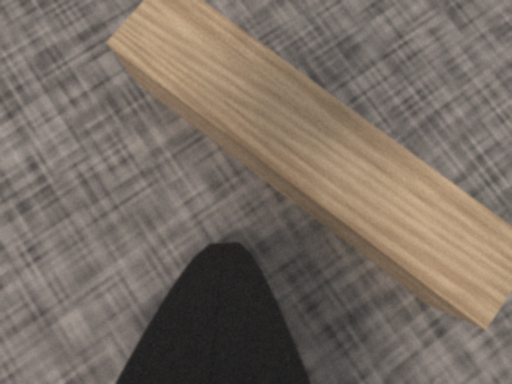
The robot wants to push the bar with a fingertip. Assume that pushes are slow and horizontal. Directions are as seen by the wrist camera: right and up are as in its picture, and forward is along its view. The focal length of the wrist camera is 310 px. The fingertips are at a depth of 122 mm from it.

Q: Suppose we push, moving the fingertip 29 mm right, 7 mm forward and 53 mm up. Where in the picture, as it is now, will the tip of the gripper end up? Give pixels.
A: (297, 122)

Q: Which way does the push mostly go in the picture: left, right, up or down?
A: up

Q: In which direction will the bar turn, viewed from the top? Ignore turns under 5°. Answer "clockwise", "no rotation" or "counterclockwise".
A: clockwise

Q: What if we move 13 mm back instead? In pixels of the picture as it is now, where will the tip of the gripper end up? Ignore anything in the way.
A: (222, 260)

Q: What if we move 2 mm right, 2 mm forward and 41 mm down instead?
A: (230, 354)

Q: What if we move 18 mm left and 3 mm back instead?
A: (176, 254)
